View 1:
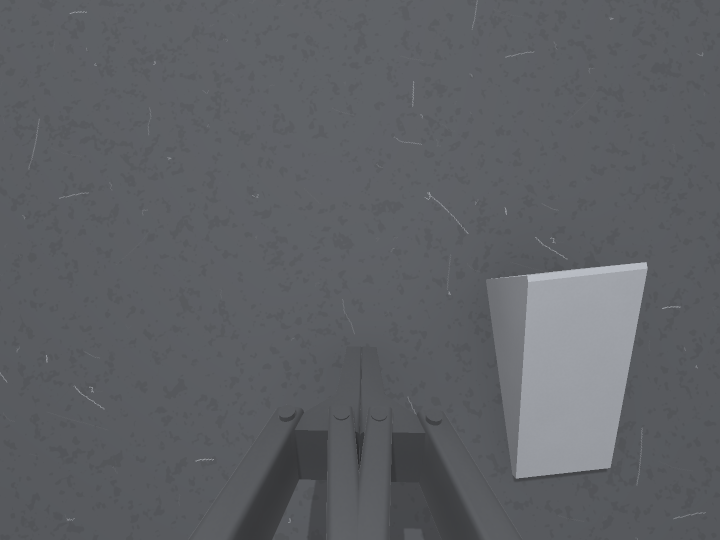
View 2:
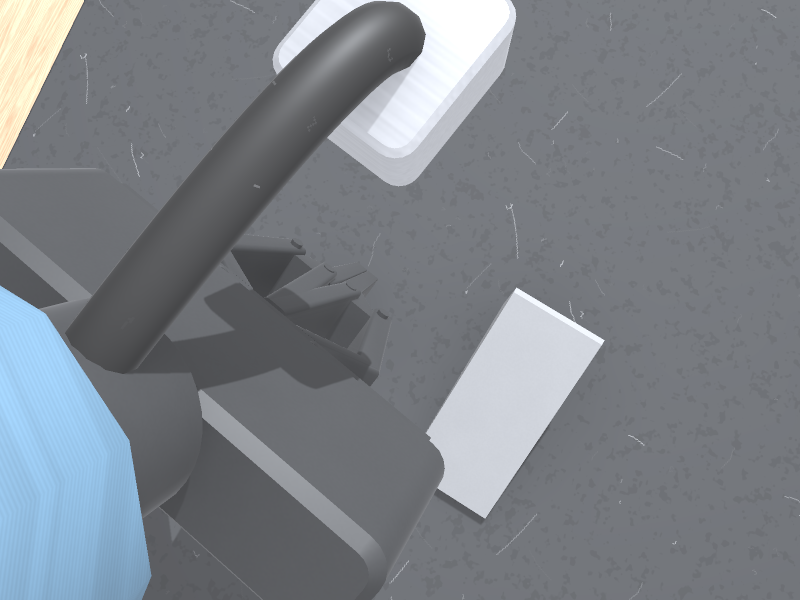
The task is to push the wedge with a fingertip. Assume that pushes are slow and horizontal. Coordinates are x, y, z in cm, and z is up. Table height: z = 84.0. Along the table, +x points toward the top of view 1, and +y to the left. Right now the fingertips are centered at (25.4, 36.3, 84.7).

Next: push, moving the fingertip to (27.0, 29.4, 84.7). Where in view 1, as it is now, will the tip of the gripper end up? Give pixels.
(538, 325)

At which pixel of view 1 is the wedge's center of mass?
(557, 347)

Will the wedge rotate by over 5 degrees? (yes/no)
yes

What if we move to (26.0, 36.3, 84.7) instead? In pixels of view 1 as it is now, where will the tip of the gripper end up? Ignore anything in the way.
(361, 352)

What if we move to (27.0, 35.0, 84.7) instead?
(393, 325)

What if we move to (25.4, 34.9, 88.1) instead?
(407, 395)
